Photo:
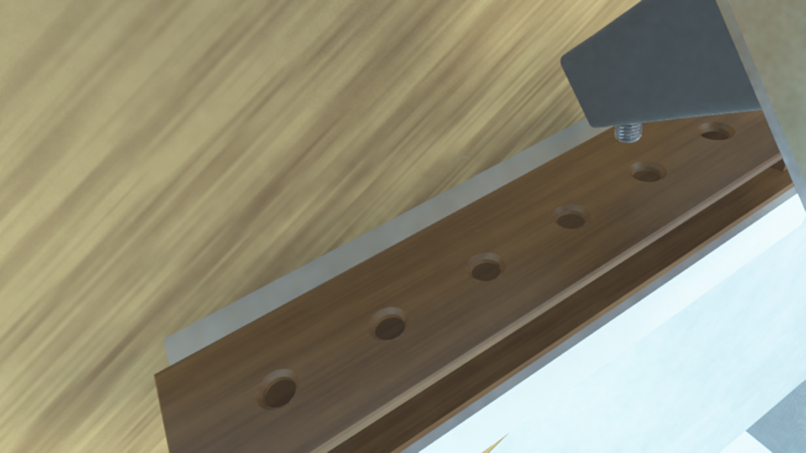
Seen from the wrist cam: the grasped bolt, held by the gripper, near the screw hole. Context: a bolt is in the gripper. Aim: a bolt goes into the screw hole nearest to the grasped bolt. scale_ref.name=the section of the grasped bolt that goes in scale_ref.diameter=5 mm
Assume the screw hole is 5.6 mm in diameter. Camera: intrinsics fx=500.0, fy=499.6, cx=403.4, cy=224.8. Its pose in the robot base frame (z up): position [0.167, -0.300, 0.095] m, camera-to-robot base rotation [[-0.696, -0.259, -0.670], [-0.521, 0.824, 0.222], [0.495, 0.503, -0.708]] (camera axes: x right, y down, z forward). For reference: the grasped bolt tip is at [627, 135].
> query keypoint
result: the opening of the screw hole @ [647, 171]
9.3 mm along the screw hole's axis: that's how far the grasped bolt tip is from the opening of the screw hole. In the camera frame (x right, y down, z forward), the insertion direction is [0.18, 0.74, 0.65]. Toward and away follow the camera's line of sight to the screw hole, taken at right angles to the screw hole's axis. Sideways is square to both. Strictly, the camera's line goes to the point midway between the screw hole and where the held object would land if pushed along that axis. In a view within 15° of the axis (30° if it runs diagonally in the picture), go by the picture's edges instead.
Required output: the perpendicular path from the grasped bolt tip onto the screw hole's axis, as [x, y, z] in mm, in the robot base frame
[-2.6, -2.9, 2.9]

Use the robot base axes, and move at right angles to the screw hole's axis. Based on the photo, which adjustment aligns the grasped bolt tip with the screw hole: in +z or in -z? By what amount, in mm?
+z, 2.9 mm

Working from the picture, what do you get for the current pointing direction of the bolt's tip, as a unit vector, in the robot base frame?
[-0.80, 0.60, -0.04]

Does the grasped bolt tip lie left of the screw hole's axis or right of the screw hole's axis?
Left

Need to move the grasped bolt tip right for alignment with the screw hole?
Yes

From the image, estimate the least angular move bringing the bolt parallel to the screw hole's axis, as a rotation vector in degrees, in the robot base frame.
[1, 2, -4]
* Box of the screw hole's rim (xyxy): [632, 163, 662, 179]
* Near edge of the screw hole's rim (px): [646, 179]
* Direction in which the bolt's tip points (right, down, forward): [0.22, 0.68, 0.70]
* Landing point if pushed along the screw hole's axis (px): [622, 173]
